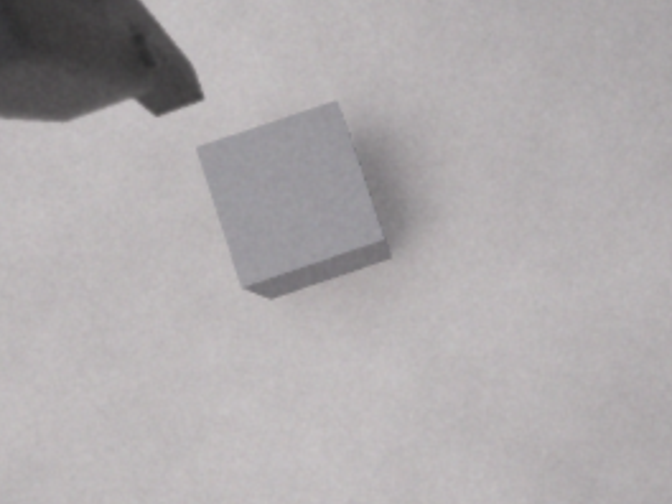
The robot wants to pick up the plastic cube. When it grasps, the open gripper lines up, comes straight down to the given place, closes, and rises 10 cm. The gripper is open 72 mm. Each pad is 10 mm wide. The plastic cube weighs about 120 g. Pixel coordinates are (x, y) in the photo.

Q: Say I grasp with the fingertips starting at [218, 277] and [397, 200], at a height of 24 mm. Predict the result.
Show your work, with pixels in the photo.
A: Way in: clear.
The fingers overlap it by 27 mm from their tips.
Width at the pads: 51 mm
Once gripped, the pads press on it about 5° from head-on.
Weight: about 120 g
Center of mass: [301, 207], 12 mm horizontally from the middle of where it's gripped
The pads can hold that.
Answer: It's held firmly, and lifts cleanly.
